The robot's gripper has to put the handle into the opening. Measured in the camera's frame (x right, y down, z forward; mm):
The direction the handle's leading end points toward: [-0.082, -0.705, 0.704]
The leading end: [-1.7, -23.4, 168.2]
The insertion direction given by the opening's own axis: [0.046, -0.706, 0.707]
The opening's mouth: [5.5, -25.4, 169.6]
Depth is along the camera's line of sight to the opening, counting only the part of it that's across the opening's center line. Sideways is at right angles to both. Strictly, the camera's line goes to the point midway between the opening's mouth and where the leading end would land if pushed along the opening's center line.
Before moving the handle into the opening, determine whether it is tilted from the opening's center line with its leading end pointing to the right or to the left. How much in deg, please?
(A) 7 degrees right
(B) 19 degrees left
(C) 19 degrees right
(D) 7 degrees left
D

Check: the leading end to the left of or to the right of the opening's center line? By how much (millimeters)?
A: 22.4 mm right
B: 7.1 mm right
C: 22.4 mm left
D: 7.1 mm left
D

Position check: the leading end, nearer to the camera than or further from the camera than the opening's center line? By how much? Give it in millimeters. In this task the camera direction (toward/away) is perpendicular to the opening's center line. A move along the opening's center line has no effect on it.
Further, 0.7 mm
